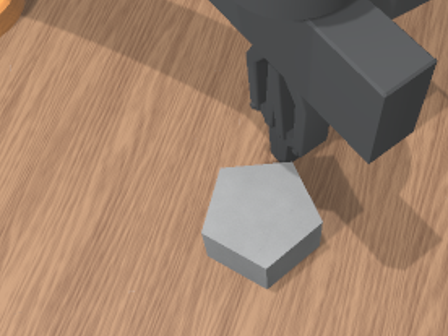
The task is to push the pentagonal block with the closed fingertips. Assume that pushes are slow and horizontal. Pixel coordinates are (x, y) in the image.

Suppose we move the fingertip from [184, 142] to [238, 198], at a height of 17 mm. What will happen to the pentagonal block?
It slides along with almost no turn.
